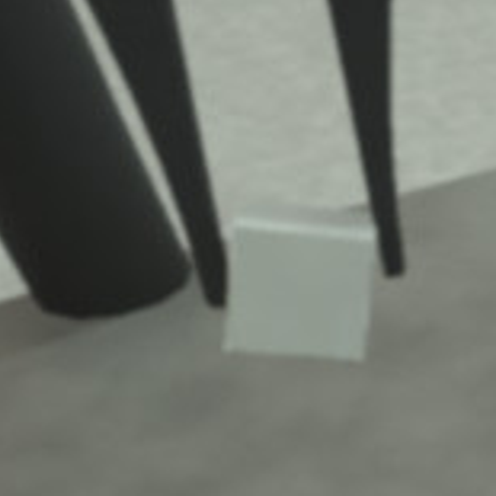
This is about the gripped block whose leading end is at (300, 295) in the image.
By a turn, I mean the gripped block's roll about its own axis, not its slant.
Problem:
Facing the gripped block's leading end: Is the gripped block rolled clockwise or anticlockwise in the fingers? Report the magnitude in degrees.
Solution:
17.0 deg clockwise
